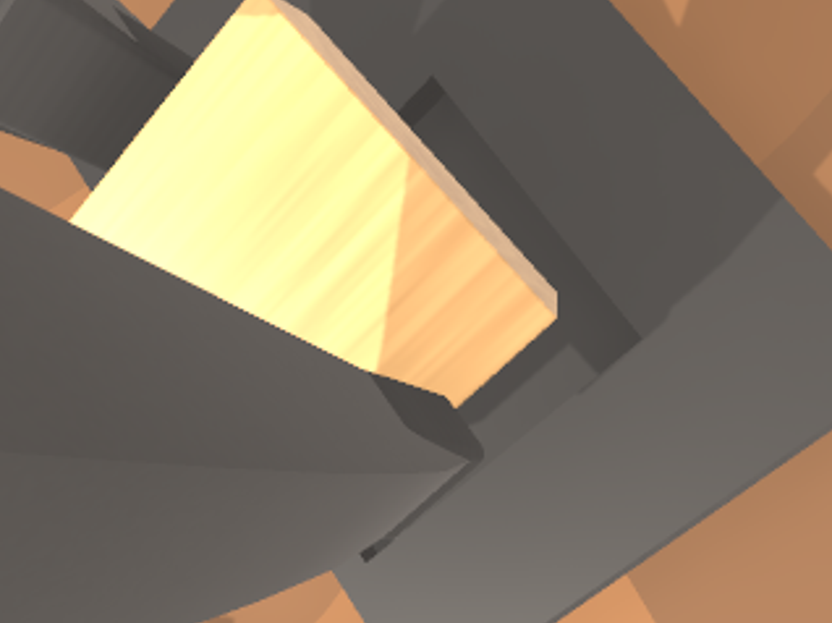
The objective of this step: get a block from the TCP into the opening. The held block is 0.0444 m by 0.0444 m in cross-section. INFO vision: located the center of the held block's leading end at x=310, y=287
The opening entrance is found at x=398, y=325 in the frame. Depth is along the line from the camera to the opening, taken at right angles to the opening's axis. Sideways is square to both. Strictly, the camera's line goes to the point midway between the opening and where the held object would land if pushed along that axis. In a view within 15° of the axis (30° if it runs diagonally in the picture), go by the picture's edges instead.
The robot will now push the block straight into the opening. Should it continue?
No. Swing the block's back end 10.3 degrees toward the top of the picture and 23.2 degrees to the far side, pivoting on its leading end. Move the block 2.9 mm to the near side. Then push it straight in.
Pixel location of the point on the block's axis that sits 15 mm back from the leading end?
x=282, y=301
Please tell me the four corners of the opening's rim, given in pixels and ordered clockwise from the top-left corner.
x=432, y=75, x=642, y=339, x=365, y=563, x=205, y=315
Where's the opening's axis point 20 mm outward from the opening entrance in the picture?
x=332, y=299
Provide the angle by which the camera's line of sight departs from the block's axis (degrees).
14.1
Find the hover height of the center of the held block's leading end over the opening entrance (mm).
21.4
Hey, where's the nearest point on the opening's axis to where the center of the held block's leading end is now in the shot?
x=326, y=296
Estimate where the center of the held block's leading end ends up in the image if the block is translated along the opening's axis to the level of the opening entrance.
x=383, y=317
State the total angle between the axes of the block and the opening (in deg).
25.3
